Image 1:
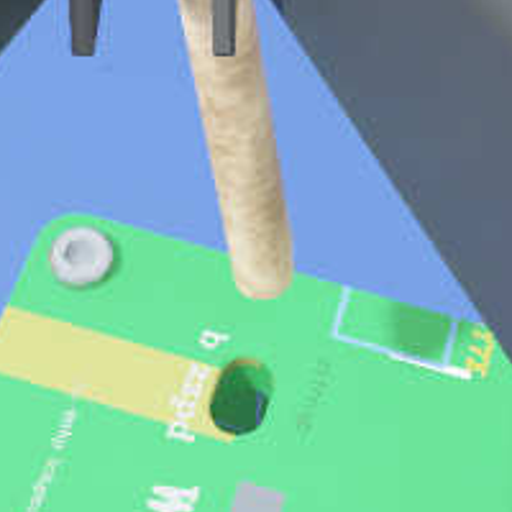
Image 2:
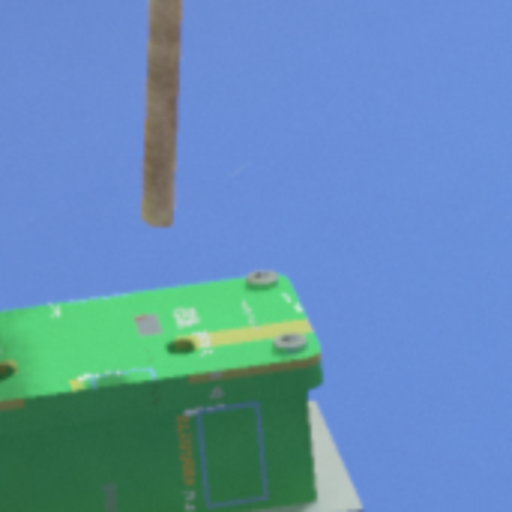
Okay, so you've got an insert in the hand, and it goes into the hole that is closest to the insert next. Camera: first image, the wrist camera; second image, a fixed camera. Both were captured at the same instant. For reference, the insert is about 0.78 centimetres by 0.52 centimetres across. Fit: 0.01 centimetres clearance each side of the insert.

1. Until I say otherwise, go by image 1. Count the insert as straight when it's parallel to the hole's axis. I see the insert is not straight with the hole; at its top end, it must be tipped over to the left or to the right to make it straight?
It must be tipped to the right.

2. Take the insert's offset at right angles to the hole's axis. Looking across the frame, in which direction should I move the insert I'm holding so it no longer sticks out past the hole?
To the left.

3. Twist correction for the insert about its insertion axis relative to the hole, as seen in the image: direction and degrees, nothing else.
clockwise 17°

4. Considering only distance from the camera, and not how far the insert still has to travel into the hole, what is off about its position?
It is too close to the camera

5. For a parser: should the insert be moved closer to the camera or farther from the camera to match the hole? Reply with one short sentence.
It should be moved farther from the camera.

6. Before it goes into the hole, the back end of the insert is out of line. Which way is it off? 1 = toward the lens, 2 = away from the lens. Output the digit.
2

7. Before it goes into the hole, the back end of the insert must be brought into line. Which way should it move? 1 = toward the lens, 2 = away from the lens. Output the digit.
1

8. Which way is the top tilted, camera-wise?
Away from the camera.
